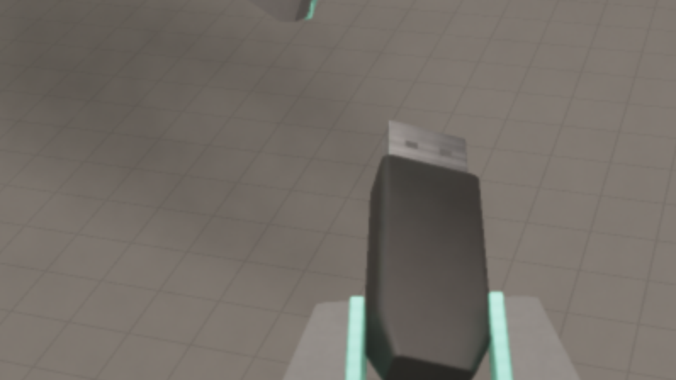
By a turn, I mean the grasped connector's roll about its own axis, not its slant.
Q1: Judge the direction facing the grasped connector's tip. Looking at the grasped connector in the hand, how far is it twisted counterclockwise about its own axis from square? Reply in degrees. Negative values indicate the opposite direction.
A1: 18
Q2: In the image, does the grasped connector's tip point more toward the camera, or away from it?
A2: away
